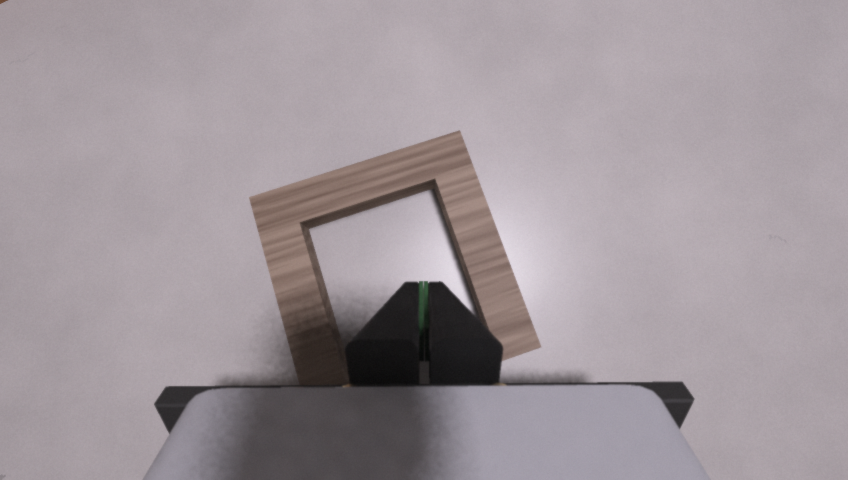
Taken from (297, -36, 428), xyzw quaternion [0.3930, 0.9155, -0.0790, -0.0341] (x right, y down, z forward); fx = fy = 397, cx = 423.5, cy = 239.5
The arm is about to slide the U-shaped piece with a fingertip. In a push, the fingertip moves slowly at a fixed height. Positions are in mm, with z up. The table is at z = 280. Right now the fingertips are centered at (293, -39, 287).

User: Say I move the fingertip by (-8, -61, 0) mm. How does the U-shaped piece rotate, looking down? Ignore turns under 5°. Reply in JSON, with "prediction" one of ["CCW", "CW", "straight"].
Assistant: {"prediction": "straight"}

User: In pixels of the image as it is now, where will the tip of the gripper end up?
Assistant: (319, 165)

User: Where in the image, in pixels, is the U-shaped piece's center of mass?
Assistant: (385, 250)
